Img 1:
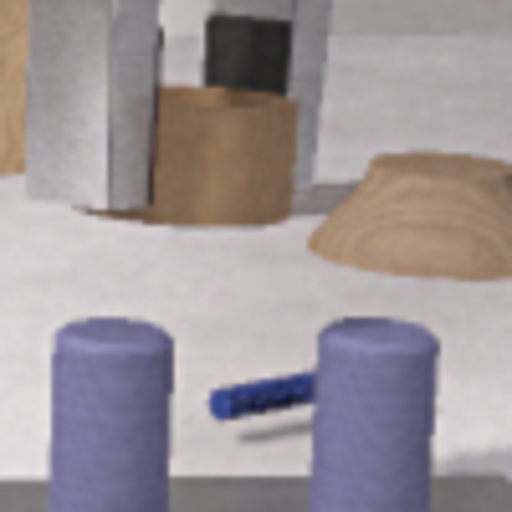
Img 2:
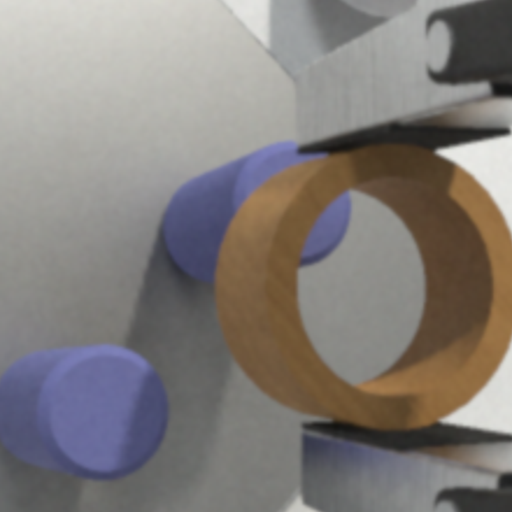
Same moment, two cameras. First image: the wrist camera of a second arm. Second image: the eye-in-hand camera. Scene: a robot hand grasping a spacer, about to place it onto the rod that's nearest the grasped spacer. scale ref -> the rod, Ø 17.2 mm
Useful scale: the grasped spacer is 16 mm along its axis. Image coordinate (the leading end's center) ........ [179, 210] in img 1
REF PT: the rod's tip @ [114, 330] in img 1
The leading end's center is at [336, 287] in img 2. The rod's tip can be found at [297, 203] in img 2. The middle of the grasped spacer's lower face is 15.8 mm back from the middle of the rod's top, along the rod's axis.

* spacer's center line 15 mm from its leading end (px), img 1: [186, 106]
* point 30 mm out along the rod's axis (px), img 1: [121, 120]
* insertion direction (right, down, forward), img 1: [-0.02, 0.98, 0.22]
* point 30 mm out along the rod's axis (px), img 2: [398, 171]
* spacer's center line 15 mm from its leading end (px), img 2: [392, 286]
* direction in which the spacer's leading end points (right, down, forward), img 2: [-0.36, 0.01, 0.93]
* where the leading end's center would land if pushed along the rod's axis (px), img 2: [287, 295]
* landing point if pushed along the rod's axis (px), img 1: [175, 317]
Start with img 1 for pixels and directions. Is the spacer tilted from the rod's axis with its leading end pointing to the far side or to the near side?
near side
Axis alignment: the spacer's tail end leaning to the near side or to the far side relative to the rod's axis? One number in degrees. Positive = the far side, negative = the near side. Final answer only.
3
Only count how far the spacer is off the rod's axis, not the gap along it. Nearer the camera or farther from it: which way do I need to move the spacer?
Nearer the camera.
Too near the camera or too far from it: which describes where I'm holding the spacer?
Too far from it.
